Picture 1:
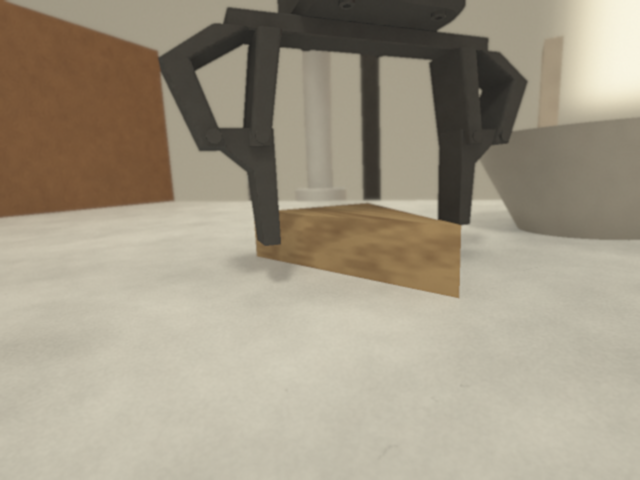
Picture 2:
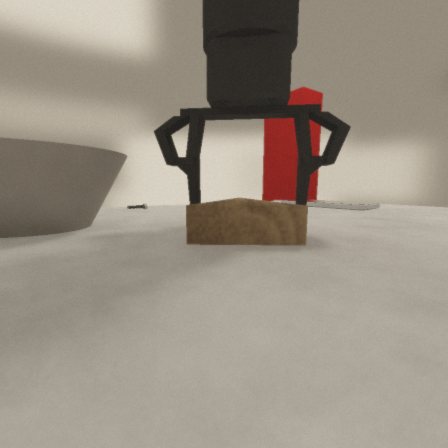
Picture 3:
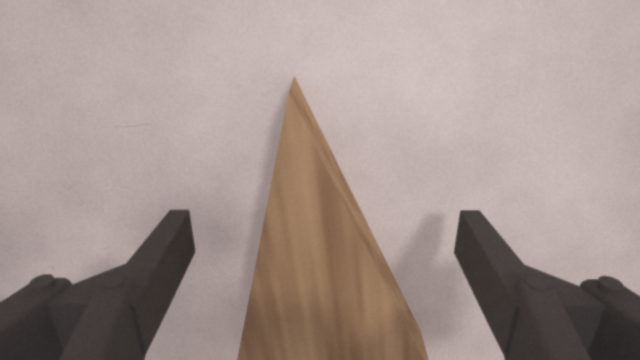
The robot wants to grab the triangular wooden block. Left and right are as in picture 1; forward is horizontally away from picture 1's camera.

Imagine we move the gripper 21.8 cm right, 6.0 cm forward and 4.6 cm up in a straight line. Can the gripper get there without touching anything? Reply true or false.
false
